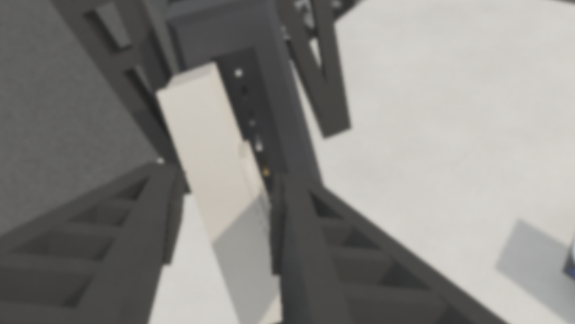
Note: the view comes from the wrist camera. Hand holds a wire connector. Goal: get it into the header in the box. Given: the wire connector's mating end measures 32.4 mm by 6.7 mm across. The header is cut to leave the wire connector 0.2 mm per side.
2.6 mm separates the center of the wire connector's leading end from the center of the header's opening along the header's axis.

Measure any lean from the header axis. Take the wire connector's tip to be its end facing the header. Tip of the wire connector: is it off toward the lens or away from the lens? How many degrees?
Away from the lens, 5°
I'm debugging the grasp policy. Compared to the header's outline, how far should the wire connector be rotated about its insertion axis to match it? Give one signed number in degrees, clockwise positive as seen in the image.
4°
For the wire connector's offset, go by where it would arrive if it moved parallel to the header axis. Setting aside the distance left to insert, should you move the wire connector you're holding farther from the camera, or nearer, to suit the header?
Nearer
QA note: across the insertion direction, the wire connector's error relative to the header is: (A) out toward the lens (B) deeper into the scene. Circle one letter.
B
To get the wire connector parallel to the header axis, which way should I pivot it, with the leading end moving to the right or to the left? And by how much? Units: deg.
Left, 1 degree
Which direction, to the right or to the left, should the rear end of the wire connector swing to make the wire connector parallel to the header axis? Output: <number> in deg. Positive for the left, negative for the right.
-1
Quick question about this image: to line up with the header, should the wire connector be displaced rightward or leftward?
It should be displaced rightward.
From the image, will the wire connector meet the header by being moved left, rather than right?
No
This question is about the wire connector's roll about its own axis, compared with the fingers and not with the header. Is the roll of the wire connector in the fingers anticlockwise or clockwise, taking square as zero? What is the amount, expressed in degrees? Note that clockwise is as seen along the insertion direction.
Anticlockwise, 25 degrees
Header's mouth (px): (259, 151)
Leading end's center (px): (229, 168)
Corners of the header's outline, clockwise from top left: (209, 58), (254, 45), (308, 241), (264, 254)
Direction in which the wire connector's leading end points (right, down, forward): [-0.01, 0.00, 1.00]
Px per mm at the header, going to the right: 6.3
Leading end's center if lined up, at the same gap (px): (260, 156)
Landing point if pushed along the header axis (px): (229, 162)
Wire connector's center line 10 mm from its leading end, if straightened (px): (229, 192)
